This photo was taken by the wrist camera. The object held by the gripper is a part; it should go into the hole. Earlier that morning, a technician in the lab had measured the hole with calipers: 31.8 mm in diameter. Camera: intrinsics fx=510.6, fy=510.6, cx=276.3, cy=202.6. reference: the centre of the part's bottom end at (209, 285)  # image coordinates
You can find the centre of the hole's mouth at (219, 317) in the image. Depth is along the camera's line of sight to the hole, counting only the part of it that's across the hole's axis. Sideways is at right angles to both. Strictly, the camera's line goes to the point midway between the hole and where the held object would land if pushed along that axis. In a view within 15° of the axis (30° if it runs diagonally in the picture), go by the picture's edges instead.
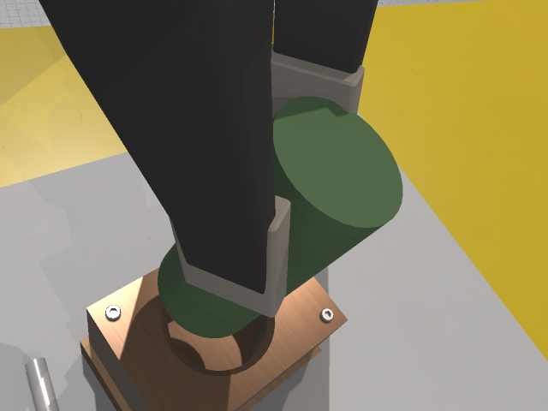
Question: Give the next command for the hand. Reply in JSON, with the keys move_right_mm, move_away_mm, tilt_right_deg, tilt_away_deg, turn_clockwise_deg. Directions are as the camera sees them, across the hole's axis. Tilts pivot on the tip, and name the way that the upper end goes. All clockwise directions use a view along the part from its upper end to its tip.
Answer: {"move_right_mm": 7.0, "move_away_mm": -0.6, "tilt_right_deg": -12, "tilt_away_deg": -7, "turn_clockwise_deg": 0}

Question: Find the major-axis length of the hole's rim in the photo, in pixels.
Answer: 101 px

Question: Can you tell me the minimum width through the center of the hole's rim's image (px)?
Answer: 97 px

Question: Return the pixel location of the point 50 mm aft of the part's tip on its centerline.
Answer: (299, 198)

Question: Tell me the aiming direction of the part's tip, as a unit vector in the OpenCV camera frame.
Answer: [-0.49, 0.50, 0.72]

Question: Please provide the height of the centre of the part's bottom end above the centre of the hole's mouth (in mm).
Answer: 16.3 mm

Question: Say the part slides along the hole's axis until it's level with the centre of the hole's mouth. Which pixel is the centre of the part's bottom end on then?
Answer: (200, 305)
